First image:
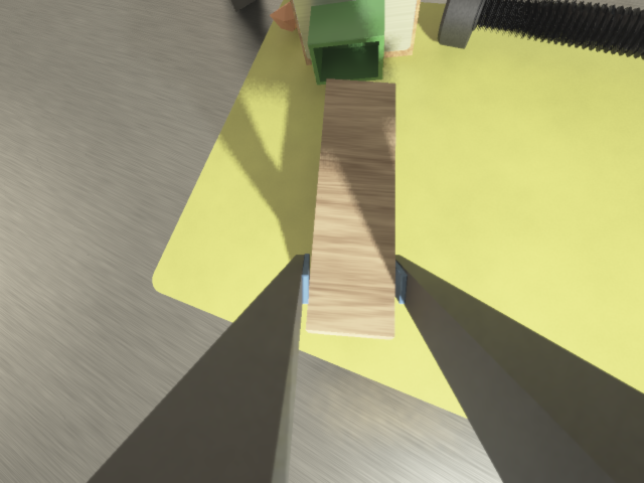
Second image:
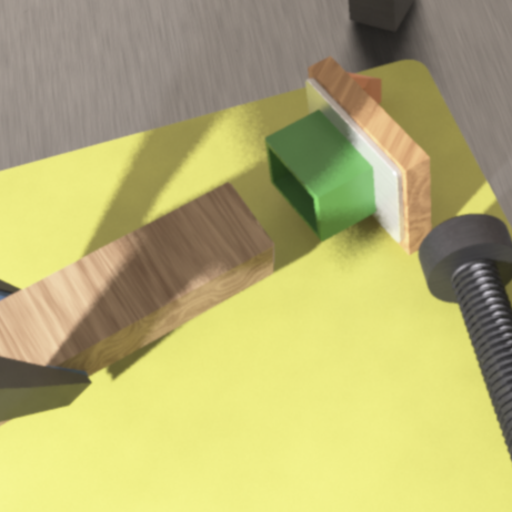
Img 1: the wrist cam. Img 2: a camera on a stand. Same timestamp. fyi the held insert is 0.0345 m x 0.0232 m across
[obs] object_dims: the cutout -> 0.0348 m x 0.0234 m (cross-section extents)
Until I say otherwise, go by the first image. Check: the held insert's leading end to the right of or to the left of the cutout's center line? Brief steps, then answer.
Tip at (357, 96), cutout at (347, 63)
Gap along the axis ≈ 23.3 mm
Pushed straight in, it lands at (359, 61)
Its miss has a component of 12.1 px to the right
Scale that way ≈ 1.8 px/mm
Offset = 12.1 / 1.8 = 6.7 mm
Answer: right
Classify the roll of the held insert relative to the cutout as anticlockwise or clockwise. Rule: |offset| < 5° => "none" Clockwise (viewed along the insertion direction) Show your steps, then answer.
Across its tip, its midline runs from (328, 94) to (387, 98)
Matched to the cutout, that would run from (328, 98) to (388, 94)
So it's rolled about 11° clockwise
Answer: clockwise
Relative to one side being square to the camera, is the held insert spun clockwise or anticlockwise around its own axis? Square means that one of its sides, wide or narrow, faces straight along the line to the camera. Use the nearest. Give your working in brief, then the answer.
Across its tip, its midline runs from (328, 94) to (387, 98)
Square to the camera, that would run from (328, 96) to (388, 95)
So it's rolled about 6° clockwise
Answer: clockwise
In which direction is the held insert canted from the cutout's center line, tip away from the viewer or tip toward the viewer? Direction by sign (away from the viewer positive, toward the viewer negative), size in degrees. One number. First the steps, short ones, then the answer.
If it were straight, the held insert would be seen about 48° from end-on
It's seen about 48° from end-on
Its back end leans 48 - 48 = 0°
Answer: 0
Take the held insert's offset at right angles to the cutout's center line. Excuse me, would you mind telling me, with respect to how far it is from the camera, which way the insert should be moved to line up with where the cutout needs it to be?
Farther from the camera
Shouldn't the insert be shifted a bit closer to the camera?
No
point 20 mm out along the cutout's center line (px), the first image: (345, 92)
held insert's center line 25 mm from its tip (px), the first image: (356, 136)
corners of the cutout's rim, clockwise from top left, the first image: (313, 48), (379, 41), (378, 77), (320, 82)
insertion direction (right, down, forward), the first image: [0.07, -0.96, 0.27]
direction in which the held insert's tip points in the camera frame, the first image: [0.08, -0.96, 0.27]
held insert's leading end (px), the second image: (252, 226)
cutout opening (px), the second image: (292, 190)
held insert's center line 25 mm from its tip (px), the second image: (198, 256)
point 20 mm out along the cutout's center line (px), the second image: (251, 212)
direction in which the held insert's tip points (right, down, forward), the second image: [0.82, -0.43, 0.39]
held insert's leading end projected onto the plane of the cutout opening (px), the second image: (301, 199)
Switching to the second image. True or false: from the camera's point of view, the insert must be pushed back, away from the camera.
True
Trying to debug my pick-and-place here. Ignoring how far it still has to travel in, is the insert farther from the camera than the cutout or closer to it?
Closer
